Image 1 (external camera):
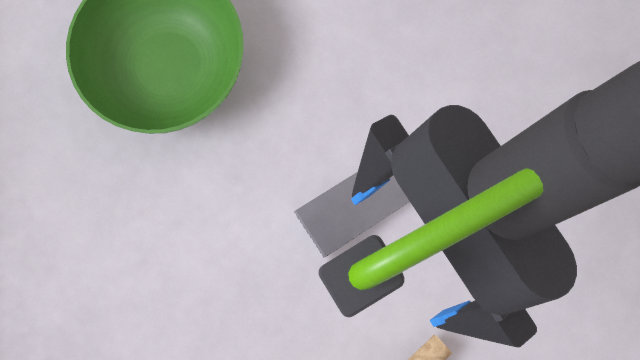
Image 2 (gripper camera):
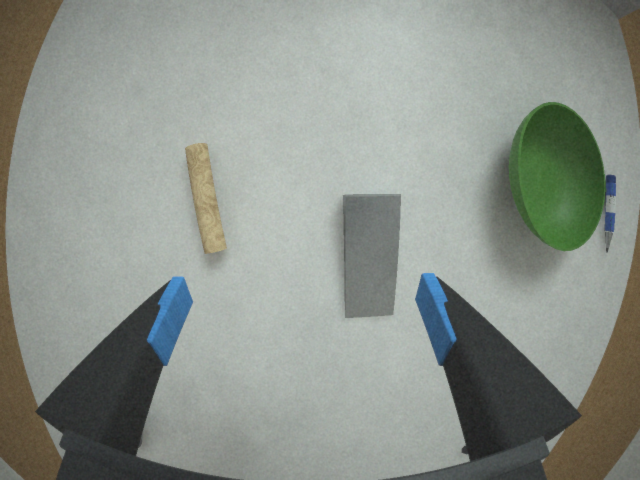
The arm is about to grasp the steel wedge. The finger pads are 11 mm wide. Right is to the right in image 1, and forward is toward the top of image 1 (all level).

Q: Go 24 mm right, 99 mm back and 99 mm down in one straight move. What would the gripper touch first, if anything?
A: Nothing
